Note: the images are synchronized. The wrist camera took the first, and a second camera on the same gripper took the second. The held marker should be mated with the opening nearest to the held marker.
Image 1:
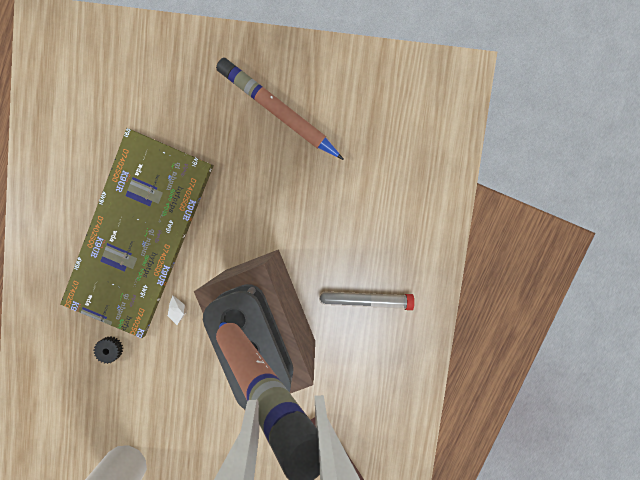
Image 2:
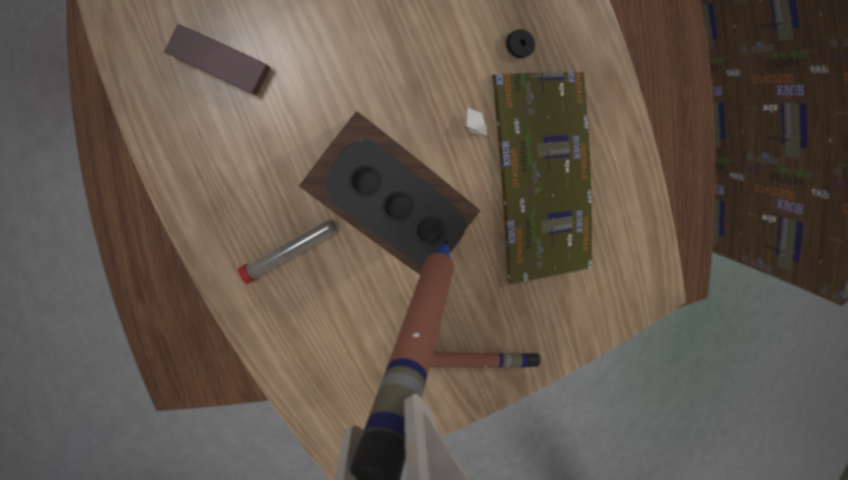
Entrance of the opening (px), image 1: [233, 320]
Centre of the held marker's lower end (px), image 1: [221, 322]
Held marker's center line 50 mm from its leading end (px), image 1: [238, 349]
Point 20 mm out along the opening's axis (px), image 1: [226, 330]
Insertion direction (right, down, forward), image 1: [0.00, -0.09, 1.00]
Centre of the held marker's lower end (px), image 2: [446, 241]
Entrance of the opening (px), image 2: [430, 231]
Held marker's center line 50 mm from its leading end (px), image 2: [430, 294]
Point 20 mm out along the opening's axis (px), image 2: [437, 240]
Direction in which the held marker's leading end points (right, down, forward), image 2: [0.17, -0.44, 0.88]
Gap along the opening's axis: 17.0 mm
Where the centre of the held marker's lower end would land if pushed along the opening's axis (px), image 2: [439, 234]
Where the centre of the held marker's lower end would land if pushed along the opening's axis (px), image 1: [228, 315]
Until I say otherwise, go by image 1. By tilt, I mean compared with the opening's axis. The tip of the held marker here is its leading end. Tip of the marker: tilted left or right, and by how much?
Left by 24°
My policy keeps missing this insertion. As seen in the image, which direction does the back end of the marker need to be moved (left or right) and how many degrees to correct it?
Left, 24 degrees
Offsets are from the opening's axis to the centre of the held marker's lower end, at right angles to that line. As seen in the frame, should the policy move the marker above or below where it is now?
Below
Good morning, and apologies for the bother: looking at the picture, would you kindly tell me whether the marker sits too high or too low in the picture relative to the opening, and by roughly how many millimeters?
Too high, by 3.9 mm
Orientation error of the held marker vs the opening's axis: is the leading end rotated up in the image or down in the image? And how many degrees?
Down, 1°
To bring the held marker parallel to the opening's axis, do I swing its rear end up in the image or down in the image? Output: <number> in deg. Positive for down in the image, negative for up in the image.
+1
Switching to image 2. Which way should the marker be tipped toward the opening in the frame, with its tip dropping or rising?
dropping
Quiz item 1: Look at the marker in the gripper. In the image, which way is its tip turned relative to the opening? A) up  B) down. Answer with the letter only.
A
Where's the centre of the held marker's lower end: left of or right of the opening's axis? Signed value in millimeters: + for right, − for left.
+5.2
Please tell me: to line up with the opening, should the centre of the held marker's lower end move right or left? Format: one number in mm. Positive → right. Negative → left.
-5.2
